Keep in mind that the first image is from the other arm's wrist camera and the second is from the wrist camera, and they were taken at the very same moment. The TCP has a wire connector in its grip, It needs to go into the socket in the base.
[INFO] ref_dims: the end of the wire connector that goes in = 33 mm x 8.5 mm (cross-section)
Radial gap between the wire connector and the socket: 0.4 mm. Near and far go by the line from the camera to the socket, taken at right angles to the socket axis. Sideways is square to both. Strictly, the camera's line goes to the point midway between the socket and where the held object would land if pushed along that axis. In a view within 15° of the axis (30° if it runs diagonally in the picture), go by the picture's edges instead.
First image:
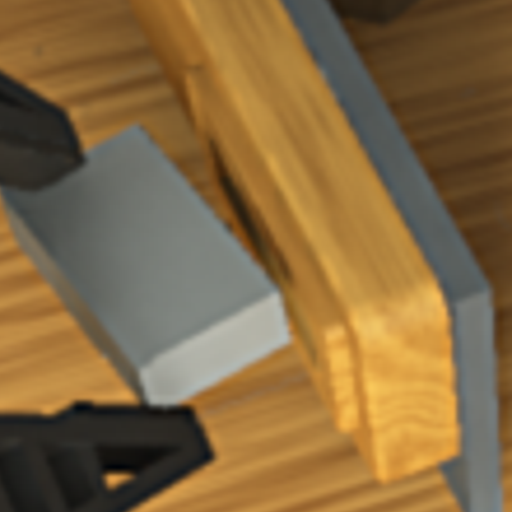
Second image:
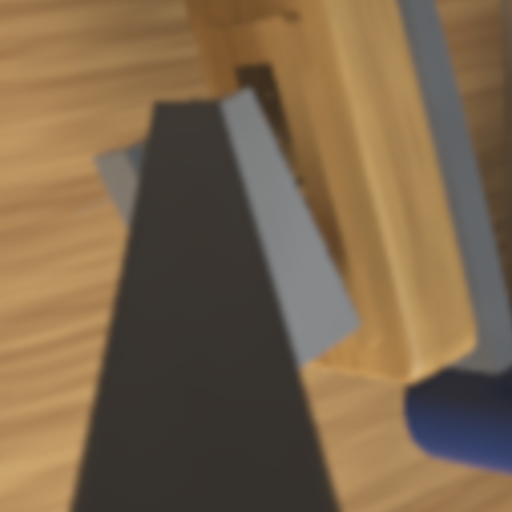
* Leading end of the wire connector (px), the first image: (215, 230)
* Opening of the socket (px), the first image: (262, 252)
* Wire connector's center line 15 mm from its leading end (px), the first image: (104, 288)
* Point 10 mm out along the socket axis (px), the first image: (186, 280)
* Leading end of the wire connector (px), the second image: (290, 210)
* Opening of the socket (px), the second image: (284, 187)
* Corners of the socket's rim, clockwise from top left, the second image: (233, 66), (271, 61), (335, 309), (294, 303)
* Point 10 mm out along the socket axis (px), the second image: (222, 211)
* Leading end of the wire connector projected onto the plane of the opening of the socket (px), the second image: (323, 196)
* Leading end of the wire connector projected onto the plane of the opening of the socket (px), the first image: (258, 214)
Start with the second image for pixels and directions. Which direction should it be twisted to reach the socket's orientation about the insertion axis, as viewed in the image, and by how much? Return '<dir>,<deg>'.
clockwise,5
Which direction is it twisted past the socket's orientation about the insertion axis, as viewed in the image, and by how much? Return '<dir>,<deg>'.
counterclockwise,5
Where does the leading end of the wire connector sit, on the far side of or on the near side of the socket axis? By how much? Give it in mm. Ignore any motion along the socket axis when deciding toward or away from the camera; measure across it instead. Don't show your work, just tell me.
Near side, 7.8 mm
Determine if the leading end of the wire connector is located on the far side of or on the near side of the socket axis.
Near side
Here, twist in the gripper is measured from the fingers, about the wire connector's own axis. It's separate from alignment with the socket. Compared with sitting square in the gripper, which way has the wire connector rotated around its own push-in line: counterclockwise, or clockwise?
It has rotated counterclockwise, by 27 degrees.
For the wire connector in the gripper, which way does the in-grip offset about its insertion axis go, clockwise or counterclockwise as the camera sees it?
counterclockwise
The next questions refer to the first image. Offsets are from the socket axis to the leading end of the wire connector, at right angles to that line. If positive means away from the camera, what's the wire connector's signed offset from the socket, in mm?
-7.2 mm
